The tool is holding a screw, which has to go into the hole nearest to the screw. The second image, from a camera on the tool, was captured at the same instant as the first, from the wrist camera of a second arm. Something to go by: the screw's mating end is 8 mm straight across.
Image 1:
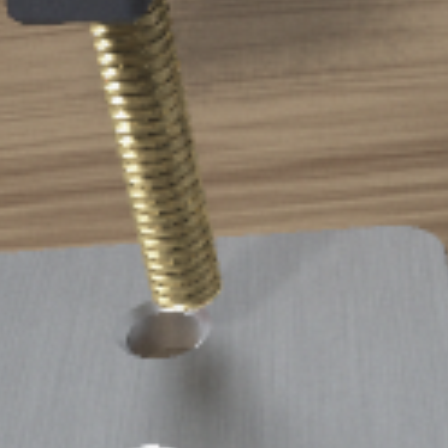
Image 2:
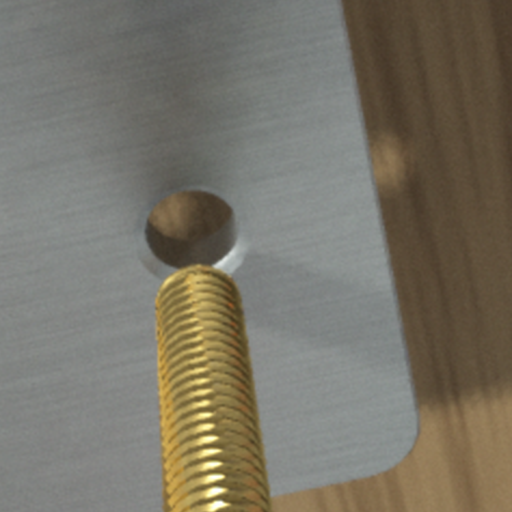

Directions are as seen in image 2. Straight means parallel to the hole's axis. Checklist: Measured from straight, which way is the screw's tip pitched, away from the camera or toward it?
The tip is pitched 2.3° away from the camera.

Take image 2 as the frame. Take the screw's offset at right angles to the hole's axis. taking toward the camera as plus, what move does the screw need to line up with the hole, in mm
+3.6 mm

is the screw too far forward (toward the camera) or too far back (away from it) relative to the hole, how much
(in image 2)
too far back, 3.6 mm

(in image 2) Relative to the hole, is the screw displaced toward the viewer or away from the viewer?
Away from the viewer
